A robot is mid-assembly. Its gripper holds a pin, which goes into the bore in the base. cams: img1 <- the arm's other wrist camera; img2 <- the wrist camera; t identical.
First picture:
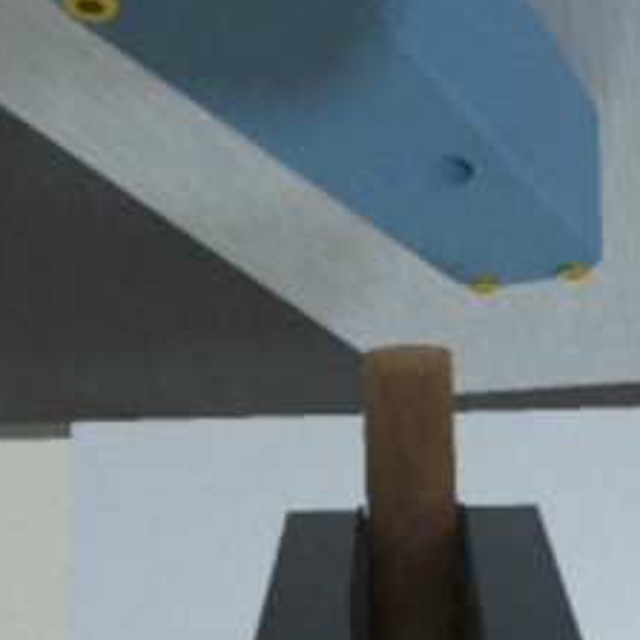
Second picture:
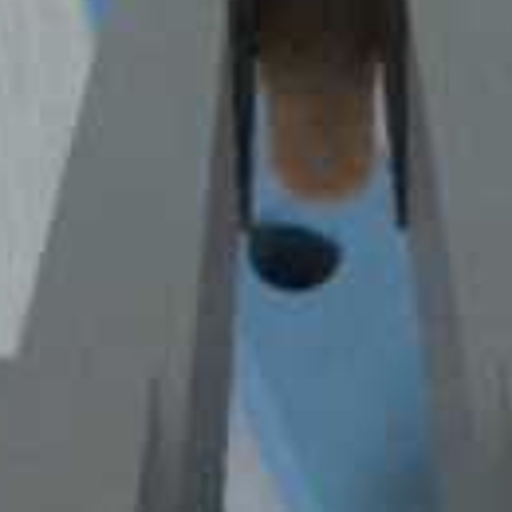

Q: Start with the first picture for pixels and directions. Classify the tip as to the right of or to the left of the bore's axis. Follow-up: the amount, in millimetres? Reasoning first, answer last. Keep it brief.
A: Tip at (406, 353), bore at (428, 173)
Gap along the axis ≈ 24.2 mm
Pushed straight in, it lands at (405, 170)
Its miss has a component of 22.8 px to the left
Scale that way ≈ 7.75 px/mm
Offset = 22.8 / 7.75 = 2.9 mm
Answer: Left, 2.9 mm
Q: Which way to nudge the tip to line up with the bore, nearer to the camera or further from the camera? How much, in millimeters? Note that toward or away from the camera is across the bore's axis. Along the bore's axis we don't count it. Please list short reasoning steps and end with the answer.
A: The first picture: tip at (406, 353), bore at (428, 173)
The second picture: tip at (321, 158), bore at (294, 245)
Let g be the gap along the axis, d the offset away from the first picture's camera, and s the offset to the right in the first picture
s ≈ -2.9 mm
In the first picture it looks 21.8 mm out along the axis: 0.92 g + 0.39 d = 21.8
In the second picture it looks 9.0 mm out along the axis: 0.42 g + 0.91 d - 0.01 s = 9.0
Solving: g = 24.3 mm, d = -1.3 mm
Answer: Further, 1.3 mm
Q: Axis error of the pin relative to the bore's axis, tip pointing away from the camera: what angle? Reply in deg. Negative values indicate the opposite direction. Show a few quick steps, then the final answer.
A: If it were straight, the pin would be seen about 77° from end-on
It's seen about 79° from end-on
Its back end leans 79 - 77 = 2° further from the camera, so its tip points nearer to the camera
Answer: -2
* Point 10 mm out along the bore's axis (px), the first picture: (429, 248)
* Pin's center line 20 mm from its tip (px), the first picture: (411, 511)
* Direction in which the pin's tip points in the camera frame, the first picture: [-0.02, -1.00, 0.07]
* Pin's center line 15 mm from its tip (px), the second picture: (318, 80)
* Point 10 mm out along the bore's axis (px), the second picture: (293, 207)
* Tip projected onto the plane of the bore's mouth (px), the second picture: (319, 256)
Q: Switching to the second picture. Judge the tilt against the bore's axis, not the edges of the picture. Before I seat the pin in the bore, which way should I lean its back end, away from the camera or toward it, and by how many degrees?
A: Toward the camera, by 2 degrees.
